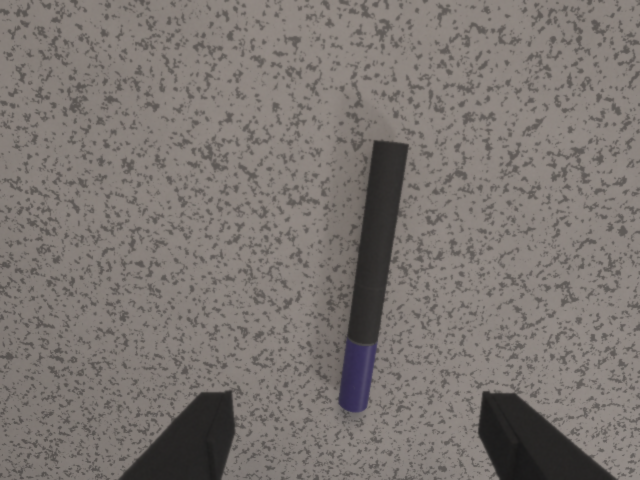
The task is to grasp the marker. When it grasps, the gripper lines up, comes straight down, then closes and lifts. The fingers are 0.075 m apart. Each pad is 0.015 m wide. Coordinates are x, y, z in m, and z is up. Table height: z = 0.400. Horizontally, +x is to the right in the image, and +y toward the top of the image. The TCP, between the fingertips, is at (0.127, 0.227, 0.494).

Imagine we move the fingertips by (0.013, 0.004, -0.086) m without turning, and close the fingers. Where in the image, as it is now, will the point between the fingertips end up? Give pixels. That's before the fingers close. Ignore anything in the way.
(372, 287)

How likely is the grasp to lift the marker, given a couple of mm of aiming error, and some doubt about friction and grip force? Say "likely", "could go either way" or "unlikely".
could go either way
